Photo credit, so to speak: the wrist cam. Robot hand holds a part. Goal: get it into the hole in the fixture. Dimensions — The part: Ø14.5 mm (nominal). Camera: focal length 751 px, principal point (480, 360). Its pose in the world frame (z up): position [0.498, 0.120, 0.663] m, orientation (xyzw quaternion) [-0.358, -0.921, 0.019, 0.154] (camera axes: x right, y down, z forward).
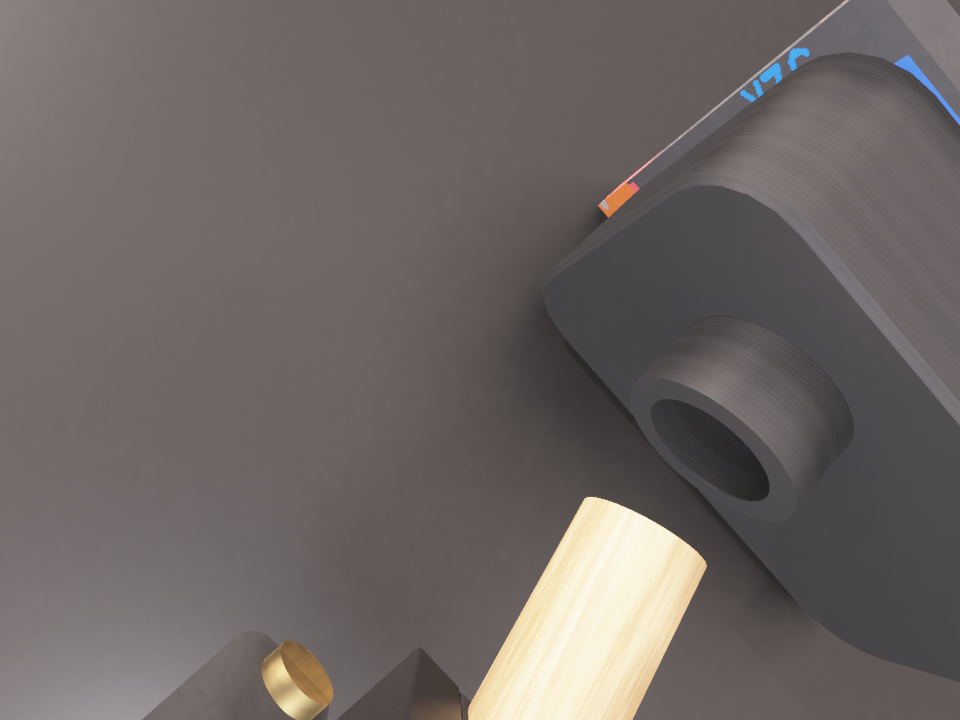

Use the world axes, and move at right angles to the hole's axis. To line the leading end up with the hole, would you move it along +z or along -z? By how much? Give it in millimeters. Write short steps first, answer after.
Move right ≈ -0.7 mm, along [0.00, 0.92, 0.38]
Move farther from the camera ≈ 1.6 mm, along [0.00, 0.38, -0.92]
z: -0.7 × 0.38 + 1.6 × -0.92 = -1.7 mm
=> 1.7 mm -z

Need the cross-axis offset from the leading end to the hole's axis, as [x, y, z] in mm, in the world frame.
[0.0, 0.0, -1.8]

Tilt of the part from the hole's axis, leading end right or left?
Left

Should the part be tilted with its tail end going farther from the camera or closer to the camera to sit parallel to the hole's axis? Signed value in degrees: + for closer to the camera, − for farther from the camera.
+4

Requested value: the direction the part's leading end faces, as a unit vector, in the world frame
[-0.97, -0.23, -0.02]

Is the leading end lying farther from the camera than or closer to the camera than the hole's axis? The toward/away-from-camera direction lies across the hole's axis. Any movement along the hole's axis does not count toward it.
Closer

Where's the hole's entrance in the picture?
(707, 450)

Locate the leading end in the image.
(643, 533)

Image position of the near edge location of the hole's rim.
(727, 427)

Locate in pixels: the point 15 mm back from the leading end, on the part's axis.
(576, 661)

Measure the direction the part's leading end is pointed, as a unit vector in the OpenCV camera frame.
[0.52, -0.80, 0.29]

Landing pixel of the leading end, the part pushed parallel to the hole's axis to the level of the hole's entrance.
(715, 450)
